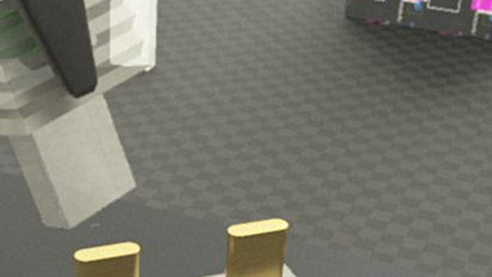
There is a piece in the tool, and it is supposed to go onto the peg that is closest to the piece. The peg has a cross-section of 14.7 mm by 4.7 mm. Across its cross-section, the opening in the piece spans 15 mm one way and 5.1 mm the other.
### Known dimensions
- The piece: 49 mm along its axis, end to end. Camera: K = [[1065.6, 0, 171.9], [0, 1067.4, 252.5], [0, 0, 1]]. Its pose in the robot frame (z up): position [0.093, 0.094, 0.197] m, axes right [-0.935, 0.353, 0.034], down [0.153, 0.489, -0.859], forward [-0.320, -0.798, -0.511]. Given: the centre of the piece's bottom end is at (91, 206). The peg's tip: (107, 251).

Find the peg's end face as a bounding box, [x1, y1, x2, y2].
[74, 243, 139, 260]
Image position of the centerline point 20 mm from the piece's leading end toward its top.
(57, 120)
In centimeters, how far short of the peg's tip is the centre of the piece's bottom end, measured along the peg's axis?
1.12 cm
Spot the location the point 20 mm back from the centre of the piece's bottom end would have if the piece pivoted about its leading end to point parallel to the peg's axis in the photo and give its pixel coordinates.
(90, 120)
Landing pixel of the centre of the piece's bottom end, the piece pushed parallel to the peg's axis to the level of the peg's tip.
(91, 251)
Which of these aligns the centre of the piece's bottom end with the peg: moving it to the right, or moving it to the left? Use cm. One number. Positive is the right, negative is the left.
+0.35
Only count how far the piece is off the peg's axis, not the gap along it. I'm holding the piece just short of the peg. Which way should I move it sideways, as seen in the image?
Right.
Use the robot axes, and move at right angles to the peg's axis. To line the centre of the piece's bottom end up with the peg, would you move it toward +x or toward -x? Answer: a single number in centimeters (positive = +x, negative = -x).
-0.33
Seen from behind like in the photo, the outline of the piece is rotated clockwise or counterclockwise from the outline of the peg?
counterclockwise
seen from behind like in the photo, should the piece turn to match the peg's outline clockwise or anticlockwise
clockwise
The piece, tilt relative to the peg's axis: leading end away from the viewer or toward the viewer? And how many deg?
8° toward
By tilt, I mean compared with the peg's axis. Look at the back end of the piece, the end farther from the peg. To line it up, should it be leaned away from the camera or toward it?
Toward it
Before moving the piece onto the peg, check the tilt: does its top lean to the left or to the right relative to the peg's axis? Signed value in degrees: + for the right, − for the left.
-20
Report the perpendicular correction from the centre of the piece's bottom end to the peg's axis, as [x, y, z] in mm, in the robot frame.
[-3.3, 1.2, 0.0]
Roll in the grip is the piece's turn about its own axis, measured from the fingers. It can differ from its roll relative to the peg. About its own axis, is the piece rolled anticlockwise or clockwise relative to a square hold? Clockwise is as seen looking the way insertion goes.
anticlockwise
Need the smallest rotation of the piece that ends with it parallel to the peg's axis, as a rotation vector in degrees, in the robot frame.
[-13, -17, 0]
